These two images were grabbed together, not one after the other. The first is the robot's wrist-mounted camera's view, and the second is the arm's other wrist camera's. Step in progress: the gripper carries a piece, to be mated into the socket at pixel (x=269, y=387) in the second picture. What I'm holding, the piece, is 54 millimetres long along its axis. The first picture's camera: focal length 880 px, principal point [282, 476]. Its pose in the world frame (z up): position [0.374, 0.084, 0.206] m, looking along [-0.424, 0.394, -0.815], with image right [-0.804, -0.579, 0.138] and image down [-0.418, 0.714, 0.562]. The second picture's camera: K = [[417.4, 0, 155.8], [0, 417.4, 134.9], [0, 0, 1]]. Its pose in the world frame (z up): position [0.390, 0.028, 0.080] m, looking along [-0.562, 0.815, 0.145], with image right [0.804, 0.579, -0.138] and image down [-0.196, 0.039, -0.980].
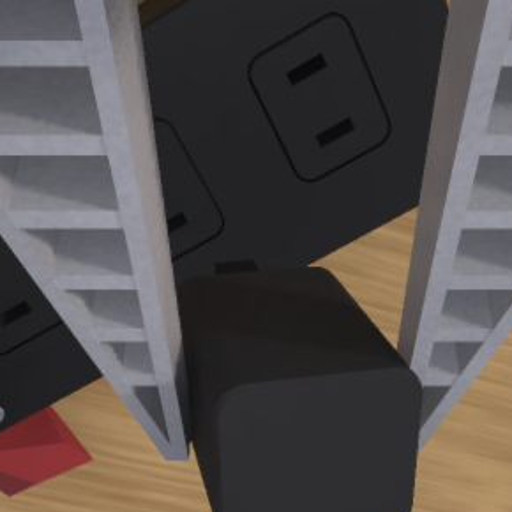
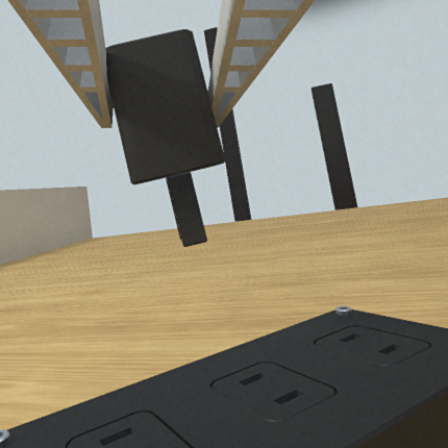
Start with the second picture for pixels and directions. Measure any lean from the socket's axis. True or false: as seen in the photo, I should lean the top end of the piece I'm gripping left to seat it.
False
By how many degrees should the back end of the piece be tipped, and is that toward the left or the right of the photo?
5°, toward the right.
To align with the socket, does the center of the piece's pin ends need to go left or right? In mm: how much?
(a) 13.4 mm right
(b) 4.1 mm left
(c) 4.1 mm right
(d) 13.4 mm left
a
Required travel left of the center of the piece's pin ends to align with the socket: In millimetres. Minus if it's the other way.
-13.4
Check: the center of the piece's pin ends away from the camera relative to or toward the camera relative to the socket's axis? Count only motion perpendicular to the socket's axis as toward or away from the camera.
Away
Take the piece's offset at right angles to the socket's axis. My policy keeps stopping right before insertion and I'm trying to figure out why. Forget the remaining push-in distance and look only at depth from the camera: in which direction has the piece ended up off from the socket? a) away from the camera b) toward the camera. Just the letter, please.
a
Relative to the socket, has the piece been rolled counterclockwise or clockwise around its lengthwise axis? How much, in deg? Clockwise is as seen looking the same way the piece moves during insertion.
Clockwise, 27 deg
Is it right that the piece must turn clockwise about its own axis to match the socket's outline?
No
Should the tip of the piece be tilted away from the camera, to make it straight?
No
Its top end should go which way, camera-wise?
Away from the camera.
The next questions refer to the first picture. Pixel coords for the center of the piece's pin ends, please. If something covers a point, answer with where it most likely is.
[234, 301]
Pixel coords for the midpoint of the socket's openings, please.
[152, 198]
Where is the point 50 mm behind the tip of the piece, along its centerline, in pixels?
[311, 450]
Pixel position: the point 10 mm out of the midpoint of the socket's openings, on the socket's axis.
[153, 214]
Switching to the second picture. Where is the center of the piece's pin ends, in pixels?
[193, 241]
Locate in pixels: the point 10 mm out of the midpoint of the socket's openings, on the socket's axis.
[262, 343]
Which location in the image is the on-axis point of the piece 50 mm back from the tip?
[150, 64]
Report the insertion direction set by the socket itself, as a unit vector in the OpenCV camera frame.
[0.14, 0.98, -0.15]
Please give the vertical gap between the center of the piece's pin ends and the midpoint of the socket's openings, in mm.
35.7 mm
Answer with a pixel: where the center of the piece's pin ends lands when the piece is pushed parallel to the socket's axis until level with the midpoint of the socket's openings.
[214, 382]
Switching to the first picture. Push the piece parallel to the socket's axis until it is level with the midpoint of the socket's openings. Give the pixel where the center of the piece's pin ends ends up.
[218, 230]
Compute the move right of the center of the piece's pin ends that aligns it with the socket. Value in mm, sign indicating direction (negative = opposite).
-12.0
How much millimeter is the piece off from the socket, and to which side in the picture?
12.0 mm to the right
